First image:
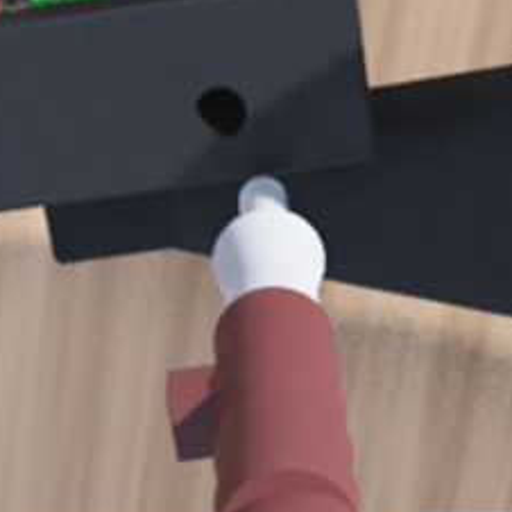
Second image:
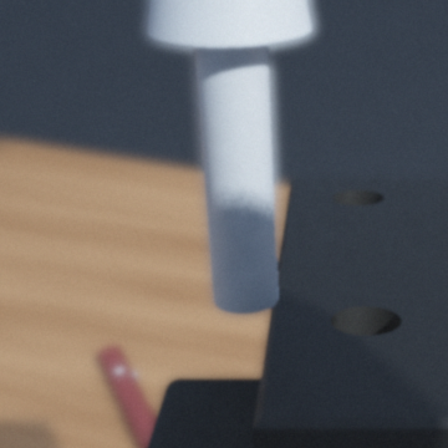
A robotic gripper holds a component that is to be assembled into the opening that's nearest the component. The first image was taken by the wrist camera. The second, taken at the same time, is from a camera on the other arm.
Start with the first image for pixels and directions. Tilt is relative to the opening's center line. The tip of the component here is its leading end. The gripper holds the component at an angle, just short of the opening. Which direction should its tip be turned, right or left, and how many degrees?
Right, 2 degrees

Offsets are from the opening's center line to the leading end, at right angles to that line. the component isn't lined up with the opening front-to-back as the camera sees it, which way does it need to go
forward, toward the camera

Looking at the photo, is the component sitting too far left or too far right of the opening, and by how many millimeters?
Too far right, 4 mm
